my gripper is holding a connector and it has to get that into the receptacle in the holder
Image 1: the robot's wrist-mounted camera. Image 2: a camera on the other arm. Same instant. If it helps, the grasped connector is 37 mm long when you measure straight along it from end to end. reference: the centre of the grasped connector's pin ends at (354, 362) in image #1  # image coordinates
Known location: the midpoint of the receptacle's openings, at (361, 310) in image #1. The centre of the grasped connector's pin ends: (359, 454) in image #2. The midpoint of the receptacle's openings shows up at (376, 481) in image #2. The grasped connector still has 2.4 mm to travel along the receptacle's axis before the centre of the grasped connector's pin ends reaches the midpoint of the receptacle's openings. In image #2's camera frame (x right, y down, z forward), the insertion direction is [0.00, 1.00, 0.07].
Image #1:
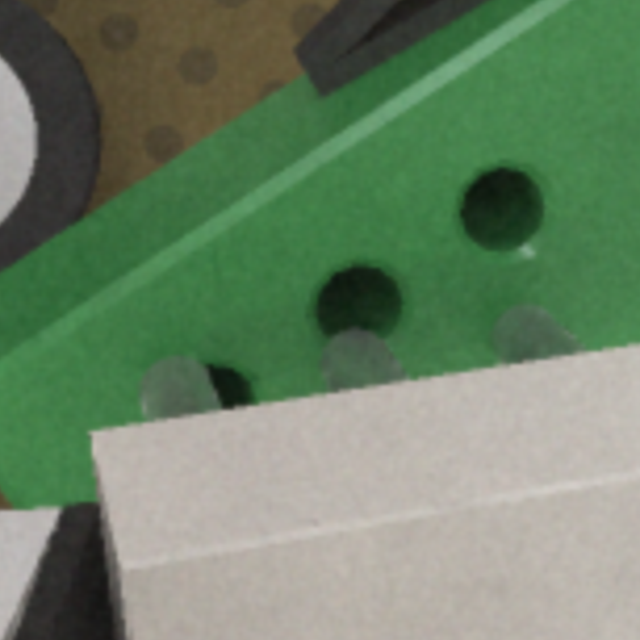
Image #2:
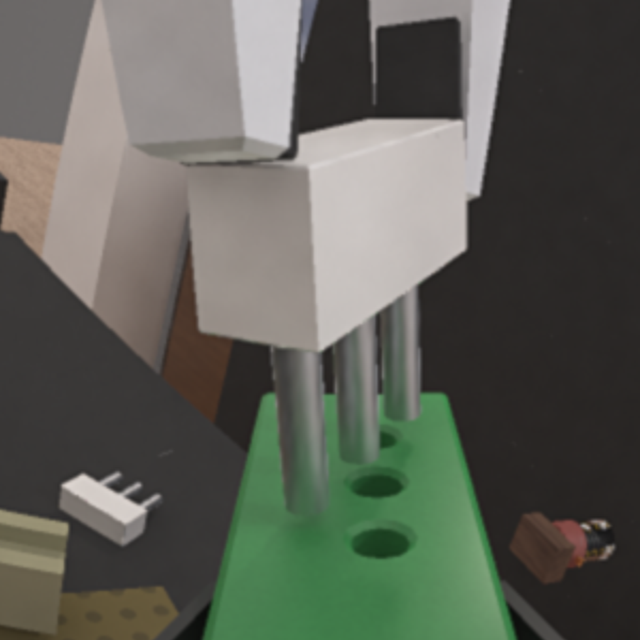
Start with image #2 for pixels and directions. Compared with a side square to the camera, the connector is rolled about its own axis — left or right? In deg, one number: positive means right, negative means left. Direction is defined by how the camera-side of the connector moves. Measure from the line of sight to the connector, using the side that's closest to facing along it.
-28
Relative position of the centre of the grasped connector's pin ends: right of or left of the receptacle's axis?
left
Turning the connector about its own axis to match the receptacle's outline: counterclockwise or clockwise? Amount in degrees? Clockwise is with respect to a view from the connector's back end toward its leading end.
counterclockwise, 28 degrees
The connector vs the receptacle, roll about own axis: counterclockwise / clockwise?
clockwise
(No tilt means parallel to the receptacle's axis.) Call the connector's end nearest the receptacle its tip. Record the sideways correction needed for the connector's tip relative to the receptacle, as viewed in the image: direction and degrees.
Left, 2°
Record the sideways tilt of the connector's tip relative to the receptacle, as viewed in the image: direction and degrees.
Right, 2°
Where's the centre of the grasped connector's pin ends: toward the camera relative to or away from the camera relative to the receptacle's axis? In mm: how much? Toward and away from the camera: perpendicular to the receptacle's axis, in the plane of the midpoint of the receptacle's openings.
away, 2 mm
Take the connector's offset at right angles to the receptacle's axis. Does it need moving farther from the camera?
No.
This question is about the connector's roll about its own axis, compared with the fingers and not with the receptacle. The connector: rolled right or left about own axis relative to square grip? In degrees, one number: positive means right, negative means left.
0
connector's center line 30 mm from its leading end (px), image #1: (479, 554)
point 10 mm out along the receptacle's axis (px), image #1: (390, 355)
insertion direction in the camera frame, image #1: [-0.26, -0.17, 0.95]
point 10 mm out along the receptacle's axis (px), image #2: (377, 404)
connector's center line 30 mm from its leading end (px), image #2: (348, 204)
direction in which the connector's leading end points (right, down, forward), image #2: [0.04, 1.00, 0.08]
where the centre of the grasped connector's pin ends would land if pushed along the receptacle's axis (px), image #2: (359, 472)
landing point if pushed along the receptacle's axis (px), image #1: (347, 351)
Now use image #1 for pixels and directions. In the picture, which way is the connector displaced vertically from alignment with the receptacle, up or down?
Down
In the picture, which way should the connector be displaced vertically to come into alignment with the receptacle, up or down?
Up
